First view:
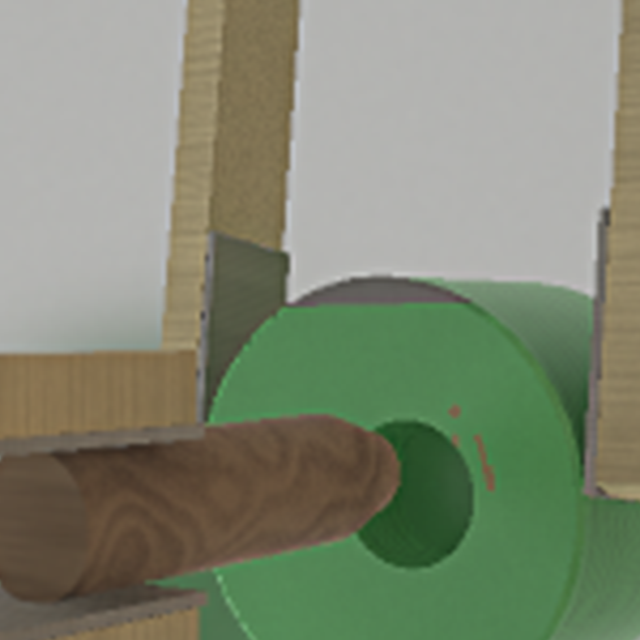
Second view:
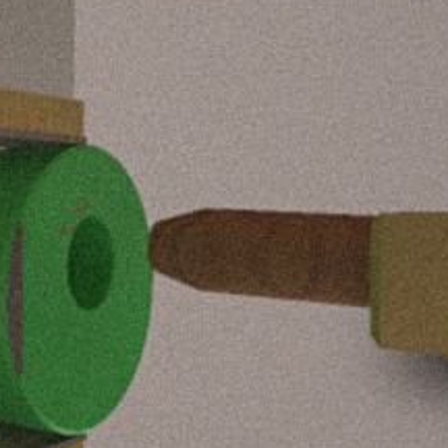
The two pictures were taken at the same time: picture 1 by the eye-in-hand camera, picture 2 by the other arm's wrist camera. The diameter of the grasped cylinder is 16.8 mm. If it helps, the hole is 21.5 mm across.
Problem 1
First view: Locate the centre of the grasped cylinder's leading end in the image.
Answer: [365, 470]
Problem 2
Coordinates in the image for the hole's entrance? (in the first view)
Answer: [407, 494]
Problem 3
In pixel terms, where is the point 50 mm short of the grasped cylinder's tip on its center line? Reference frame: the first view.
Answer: [109, 513]
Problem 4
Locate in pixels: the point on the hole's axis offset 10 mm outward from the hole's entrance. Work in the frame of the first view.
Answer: [369, 500]
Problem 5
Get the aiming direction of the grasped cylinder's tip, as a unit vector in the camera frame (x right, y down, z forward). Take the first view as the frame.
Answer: [0.67, -0.05, 0.74]
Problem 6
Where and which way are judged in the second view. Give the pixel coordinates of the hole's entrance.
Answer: [91, 263]
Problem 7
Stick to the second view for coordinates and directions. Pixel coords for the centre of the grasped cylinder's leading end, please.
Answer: [157, 246]
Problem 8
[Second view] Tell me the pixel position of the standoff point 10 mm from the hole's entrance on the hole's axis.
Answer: [131, 265]
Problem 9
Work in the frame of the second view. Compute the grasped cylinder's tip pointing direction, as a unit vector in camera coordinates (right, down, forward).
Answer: [-0.85, -0.04, 0.52]
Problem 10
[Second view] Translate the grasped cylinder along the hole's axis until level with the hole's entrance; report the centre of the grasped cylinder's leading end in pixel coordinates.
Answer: [80, 243]
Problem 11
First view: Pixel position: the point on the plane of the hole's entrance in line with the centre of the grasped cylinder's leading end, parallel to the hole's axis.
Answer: [435, 461]
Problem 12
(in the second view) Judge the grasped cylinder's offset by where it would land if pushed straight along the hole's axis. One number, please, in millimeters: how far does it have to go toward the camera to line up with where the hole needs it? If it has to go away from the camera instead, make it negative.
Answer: -5.3 mm
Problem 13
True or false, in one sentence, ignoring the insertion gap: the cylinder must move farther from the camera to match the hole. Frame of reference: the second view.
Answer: True, it must move farther from the camera.
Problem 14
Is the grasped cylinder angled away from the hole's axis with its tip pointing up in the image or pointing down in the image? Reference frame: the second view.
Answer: up
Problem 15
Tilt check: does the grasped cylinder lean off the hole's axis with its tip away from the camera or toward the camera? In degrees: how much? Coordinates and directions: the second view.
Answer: toward, 2 deg
